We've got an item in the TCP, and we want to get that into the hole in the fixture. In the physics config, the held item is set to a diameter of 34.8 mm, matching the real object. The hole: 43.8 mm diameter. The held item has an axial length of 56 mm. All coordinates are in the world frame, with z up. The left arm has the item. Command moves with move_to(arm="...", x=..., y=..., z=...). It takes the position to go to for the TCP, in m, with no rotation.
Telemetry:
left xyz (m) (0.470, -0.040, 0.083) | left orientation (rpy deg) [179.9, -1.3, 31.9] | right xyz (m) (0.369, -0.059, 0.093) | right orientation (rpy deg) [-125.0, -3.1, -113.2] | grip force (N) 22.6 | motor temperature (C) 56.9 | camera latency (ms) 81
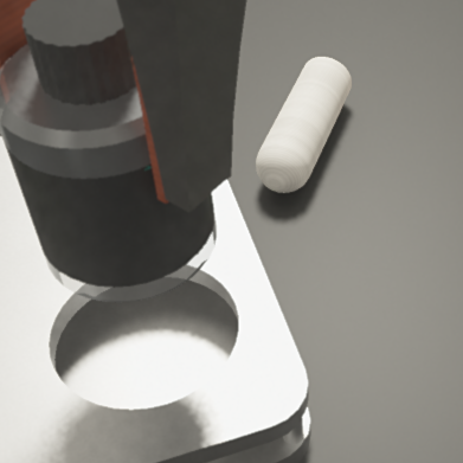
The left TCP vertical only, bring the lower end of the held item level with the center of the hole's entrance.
move_to(arm="left", x=0.470, y=-0.040, z=0.050)

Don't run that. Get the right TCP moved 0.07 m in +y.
move_to(arm="right", x=0.369, y=0.011, z=0.093)
